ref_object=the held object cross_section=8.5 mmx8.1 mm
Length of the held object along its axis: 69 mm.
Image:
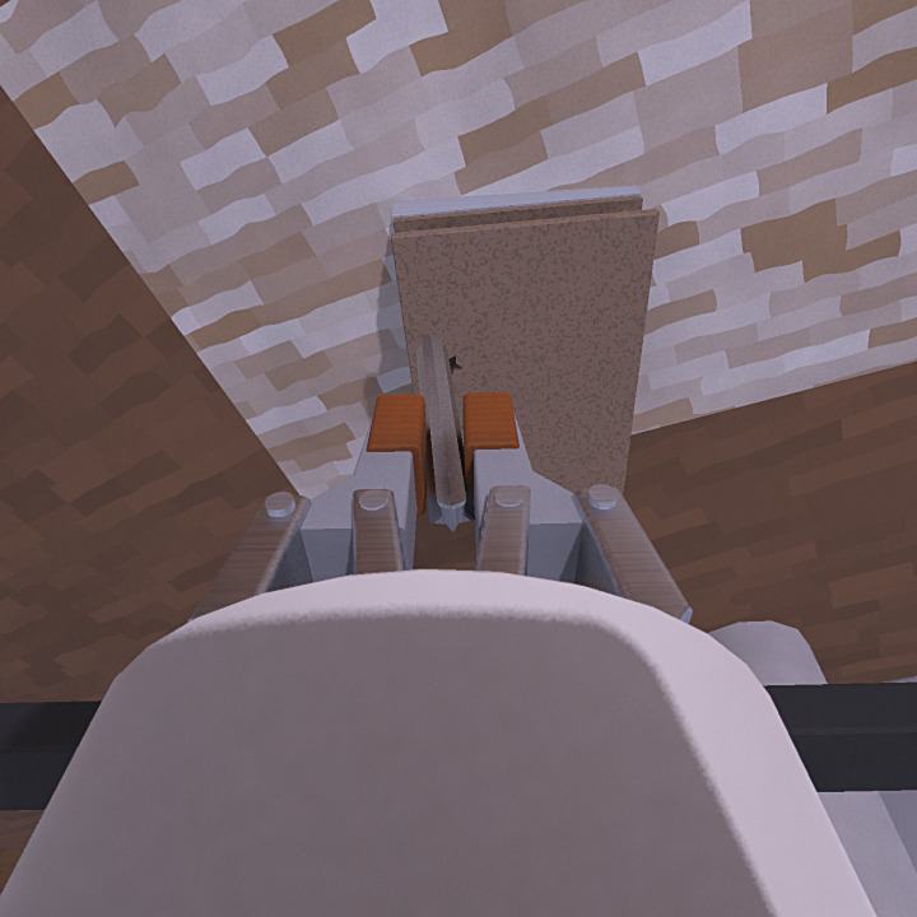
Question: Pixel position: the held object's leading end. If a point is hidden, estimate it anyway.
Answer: (431, 343)
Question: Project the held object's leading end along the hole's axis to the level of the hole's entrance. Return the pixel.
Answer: (431, 305)
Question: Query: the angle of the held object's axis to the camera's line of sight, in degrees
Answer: 27°
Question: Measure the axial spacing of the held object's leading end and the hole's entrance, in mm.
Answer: 26.9 mm
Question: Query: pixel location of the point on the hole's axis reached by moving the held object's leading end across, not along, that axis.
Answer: (451, 408)
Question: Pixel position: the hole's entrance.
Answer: (448, 366)
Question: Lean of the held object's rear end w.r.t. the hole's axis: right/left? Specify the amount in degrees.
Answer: Right, 3°
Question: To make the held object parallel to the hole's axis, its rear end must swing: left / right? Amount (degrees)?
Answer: Left, 3°
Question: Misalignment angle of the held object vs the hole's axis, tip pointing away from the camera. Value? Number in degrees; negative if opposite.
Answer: -1
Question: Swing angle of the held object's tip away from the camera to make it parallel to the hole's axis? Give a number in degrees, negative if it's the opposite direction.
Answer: 1
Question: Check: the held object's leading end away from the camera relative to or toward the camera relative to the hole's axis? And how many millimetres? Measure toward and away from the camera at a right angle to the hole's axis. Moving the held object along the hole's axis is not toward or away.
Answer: Toward, 21.3 mm
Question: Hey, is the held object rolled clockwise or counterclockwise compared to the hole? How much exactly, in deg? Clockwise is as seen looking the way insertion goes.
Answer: Clockwise, 3°
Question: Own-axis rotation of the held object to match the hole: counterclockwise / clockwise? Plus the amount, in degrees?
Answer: Counterclockwise, 3°
